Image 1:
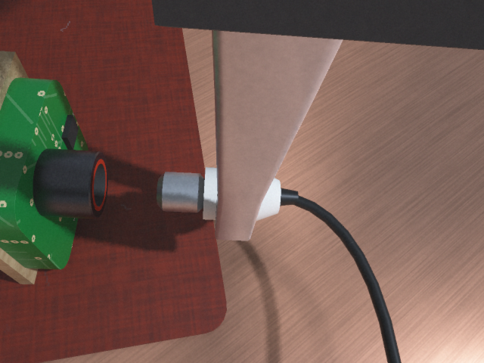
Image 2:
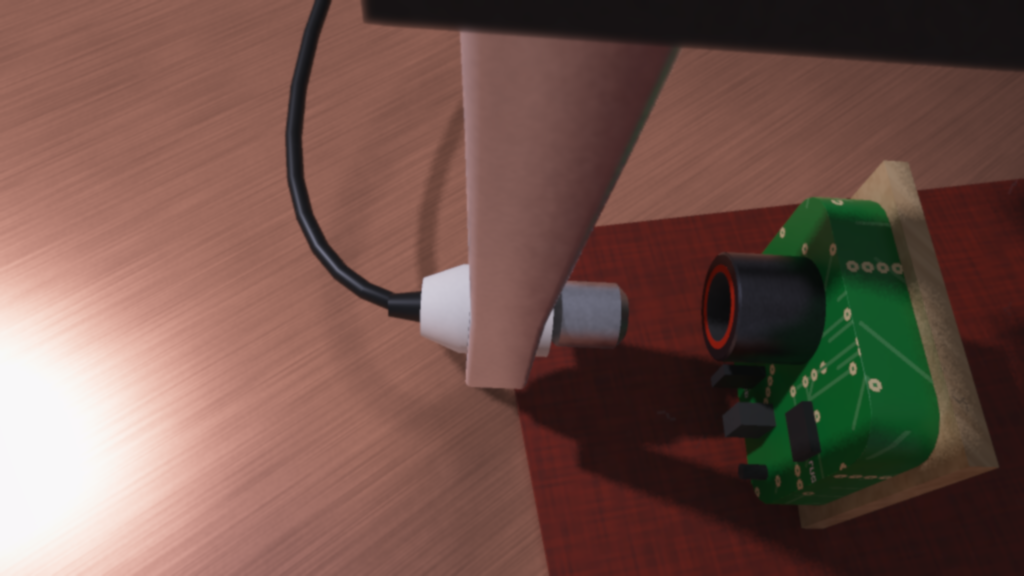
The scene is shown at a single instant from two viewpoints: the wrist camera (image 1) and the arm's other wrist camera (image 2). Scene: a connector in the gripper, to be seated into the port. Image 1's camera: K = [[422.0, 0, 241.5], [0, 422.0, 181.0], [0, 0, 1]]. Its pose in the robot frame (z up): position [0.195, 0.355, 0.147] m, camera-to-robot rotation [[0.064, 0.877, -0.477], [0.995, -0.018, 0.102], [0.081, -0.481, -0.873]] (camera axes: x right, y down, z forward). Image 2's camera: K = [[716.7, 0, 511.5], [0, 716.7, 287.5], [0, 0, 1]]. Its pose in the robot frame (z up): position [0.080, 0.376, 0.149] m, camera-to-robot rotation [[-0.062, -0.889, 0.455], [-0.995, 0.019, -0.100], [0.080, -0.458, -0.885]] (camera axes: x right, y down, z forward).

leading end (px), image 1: [158, 191]
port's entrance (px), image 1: [99, 185]
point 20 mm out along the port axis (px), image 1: [168, 188]
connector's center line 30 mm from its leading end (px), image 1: [256, 195]
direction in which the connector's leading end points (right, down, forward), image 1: [-1.00, -0.05, -0.06]
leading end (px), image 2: [623, 316]
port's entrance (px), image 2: [718, 306]
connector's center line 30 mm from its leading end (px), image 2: [460, 308]
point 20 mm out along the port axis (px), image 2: [609, 301]
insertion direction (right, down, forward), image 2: [1.00, 0.05, 0.06]
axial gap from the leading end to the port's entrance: 16.6 mm
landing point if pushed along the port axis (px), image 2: [712, 320]
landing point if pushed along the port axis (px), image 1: [103, 188]
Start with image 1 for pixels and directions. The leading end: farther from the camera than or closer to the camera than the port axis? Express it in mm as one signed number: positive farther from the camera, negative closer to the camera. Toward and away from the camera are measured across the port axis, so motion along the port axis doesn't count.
4.0
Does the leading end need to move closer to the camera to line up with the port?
yes
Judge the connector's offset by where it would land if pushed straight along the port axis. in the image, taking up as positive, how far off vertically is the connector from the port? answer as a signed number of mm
-1.0 mm
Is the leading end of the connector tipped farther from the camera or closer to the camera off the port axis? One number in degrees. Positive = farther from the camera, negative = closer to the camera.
0
